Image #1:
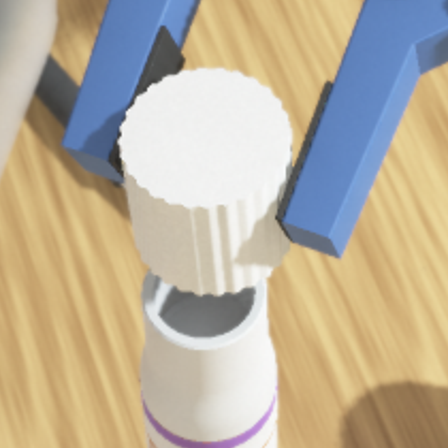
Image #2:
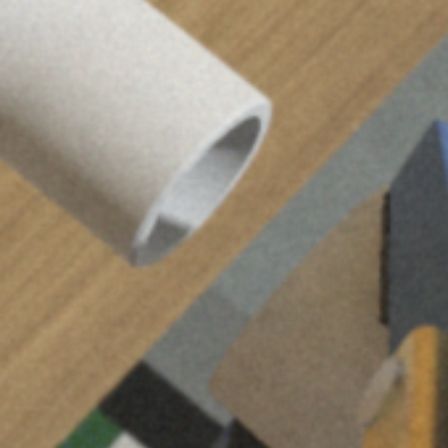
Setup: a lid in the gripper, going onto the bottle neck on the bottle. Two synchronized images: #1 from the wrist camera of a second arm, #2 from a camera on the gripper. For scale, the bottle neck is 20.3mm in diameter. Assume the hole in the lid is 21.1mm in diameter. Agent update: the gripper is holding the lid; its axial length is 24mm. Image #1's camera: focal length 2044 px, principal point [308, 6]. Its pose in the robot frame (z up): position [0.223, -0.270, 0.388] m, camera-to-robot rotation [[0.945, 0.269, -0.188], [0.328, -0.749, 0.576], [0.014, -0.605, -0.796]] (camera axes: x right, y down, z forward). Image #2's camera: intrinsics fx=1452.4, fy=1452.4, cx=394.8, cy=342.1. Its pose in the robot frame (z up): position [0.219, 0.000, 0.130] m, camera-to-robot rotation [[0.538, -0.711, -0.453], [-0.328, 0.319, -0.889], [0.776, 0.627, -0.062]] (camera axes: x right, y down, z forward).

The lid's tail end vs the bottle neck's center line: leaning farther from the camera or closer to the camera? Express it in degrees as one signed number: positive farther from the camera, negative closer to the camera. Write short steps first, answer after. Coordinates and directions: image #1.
If it were straight, the lid would be seen about 31° from end-on
It's seen about 33° from end-on
Its tail end leans 33 - 31 = 2° farther from the camera, so its leading end points closer to the camera
So: 2
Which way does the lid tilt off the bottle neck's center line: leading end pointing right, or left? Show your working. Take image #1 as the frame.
Leading end at [214, 225]
20 mm back along its center line: [206, 152]
If it were straight, that would be at [211, 156]
The difference has a component of 4.7 px left
At about 6.71 px/mm, that's 4.7 / 6.71 = 0.7 mm
Its tail end leans asin(0.7 / 20) = 2° that way, so its leading end points right
So: Right
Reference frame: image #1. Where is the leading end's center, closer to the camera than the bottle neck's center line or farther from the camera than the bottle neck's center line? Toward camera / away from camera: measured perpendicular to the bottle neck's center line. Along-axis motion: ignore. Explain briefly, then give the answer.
Image #1: leading end at [214, 225], bottle neck at [204, 292]
Image #2: leading end at [302, 288], bottle neck at [204, 186]
Let g be the gap along the axis, d the offset away from image #1's camera, and s the offset to the right in image #1
s ≈ 2.2 mm
In image #1 it looks 10.2 mm out along the axis: 0.49 g + 0.87 d - 0.01 s = 10.2
In image #2 it looks 12.6 mm out along the axis: 0.97 g - 0.15 d - 0.17 s = 12.6
Solving: g = 14.0 mm, d = 3.9 mm
So: Farther
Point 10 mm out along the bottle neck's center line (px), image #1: [202, 260]
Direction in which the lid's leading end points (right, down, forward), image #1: [0.02, 0.63, 0.78]
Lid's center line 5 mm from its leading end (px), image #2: [343, 324]
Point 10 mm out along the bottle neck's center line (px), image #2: [286, 252]
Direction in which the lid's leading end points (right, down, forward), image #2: [-0.75, -0.66, 0.06]
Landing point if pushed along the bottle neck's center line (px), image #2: [185, 193]
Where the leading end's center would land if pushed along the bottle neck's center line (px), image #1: [216, 270]
